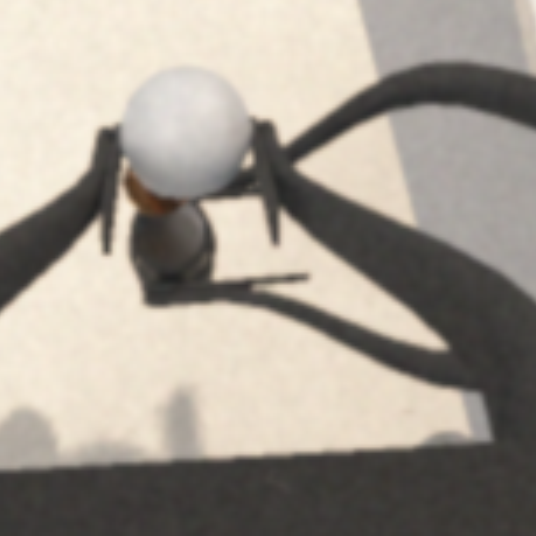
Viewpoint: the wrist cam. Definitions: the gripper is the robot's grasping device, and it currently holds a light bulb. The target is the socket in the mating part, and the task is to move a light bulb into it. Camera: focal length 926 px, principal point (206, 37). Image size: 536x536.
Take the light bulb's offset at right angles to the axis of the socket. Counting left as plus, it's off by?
2.5 mm
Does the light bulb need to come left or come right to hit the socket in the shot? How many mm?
Right, 2.5 mm
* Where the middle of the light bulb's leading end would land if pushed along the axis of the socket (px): (159, 202)
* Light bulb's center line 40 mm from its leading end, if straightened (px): (144, 124)
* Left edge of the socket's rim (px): (136, 231)
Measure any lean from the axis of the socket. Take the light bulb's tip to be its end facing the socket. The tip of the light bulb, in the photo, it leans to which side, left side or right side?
left
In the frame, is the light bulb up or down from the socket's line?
It's up from the line in the frame.
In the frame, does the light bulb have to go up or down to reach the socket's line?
It has to go down in the frame.
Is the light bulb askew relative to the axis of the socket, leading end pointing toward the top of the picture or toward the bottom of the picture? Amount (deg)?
Down, 5 degrees
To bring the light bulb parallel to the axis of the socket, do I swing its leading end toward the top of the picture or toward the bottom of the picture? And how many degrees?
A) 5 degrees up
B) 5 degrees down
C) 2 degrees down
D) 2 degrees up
A
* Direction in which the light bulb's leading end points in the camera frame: [-0.23, 0.46, 0.86]
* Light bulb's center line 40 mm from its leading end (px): (200, 105)
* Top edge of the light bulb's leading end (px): (155, 152)
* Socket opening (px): (170, 231)
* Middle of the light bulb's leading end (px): (155, 184)
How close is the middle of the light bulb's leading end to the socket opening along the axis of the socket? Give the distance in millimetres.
Unclear when looking along the axis: roughly 8 to 30 mm. A look from the side would settle it.
